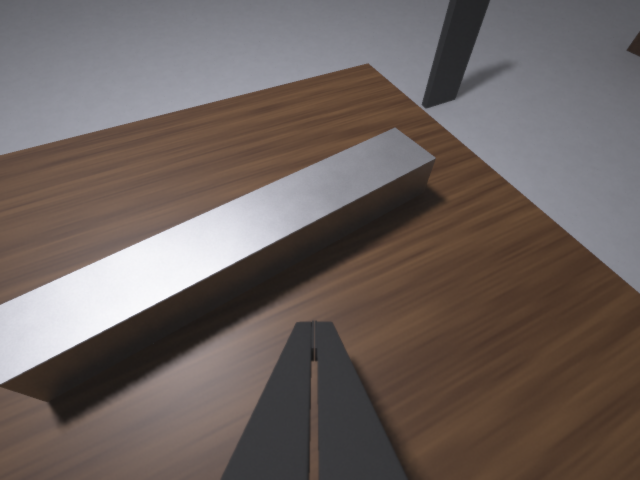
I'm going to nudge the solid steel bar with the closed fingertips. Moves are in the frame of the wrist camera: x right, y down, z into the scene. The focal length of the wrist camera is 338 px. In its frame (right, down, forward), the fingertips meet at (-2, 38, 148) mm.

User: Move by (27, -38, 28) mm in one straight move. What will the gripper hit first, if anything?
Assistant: Nothing

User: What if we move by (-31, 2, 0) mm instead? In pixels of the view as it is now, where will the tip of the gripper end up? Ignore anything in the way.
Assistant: (243, 331)

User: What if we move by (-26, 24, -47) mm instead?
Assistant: (225, 447)

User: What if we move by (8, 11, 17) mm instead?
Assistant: (331, 340)

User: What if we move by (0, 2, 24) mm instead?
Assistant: (315, 318)
